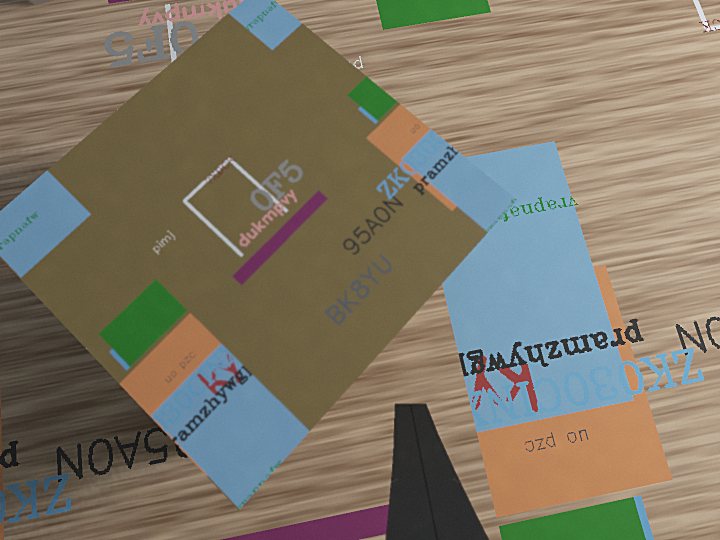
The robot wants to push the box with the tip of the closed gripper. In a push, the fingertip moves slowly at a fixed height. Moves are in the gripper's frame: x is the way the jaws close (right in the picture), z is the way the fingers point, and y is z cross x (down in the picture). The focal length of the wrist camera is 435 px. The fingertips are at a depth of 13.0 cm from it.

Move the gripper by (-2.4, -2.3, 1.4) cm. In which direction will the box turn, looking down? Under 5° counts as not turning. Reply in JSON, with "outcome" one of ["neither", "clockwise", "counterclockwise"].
{"outcome": "neither"}

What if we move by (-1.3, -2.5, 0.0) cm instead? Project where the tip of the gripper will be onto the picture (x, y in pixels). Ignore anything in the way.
(365, 342)

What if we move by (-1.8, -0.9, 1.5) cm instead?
(349, 364)

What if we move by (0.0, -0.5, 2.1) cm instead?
(402, 362)

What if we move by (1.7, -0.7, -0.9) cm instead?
(475, 417)
